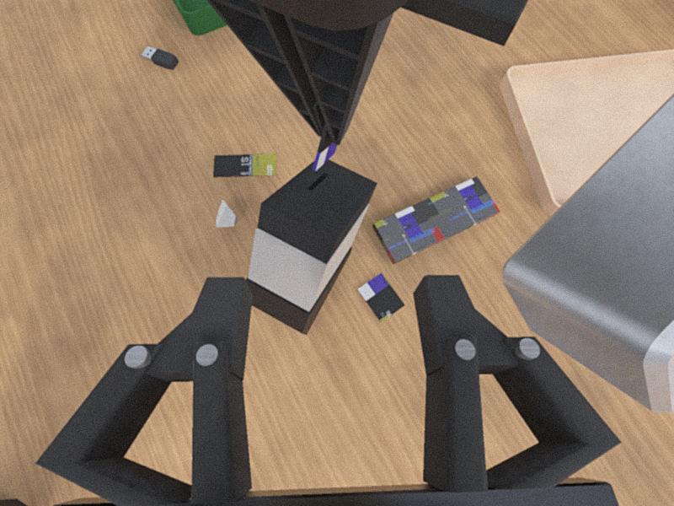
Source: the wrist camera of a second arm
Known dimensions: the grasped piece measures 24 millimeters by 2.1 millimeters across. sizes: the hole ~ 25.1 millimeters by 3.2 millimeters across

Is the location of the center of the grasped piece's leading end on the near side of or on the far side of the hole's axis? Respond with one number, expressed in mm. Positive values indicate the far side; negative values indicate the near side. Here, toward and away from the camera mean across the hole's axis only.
0
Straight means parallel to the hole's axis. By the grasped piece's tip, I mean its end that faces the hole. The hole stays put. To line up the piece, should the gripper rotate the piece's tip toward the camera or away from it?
Rotate the tip 6° toward the camera.
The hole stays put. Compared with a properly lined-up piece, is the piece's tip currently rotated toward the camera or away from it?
The tip is rotated 6° away from the camera.
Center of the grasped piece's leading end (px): (323, 161)
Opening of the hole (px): (318, 181)
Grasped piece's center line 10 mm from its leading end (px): (328, 146)
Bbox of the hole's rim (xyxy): [306, 172, 329, 191]
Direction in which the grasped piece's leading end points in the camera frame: [-0.27, 0.63, 0.73]
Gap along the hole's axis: 13 mm
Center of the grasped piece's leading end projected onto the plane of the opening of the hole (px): (318, 181)
